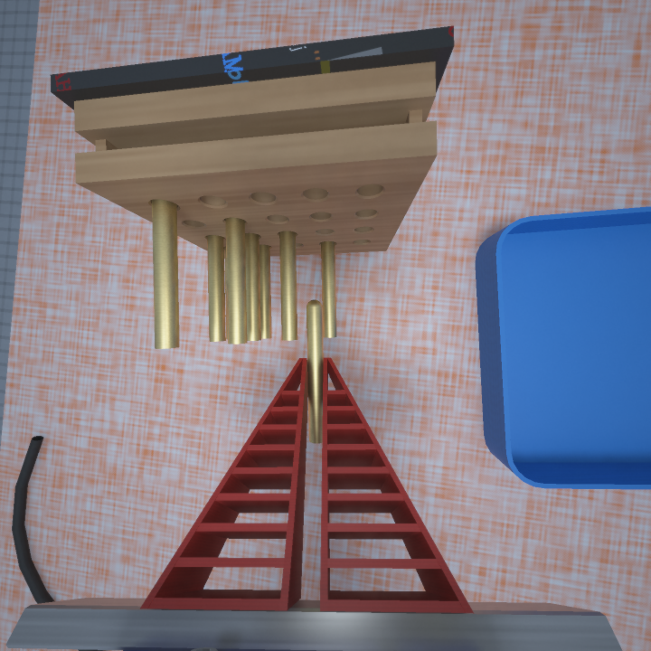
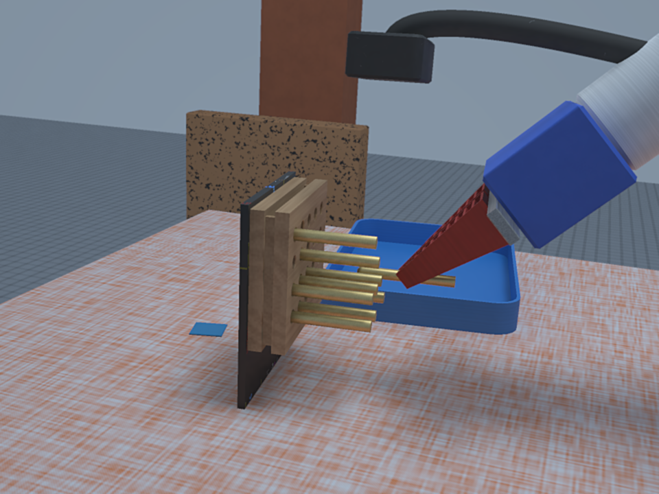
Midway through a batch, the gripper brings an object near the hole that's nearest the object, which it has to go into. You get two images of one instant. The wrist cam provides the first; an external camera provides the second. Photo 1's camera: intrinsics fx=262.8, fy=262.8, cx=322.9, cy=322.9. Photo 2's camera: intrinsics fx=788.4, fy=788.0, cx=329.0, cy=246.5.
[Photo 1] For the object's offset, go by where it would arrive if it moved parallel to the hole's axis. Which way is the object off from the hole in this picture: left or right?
left
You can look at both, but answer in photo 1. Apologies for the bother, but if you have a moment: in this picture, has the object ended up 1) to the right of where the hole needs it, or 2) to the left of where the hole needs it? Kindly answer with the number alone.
2
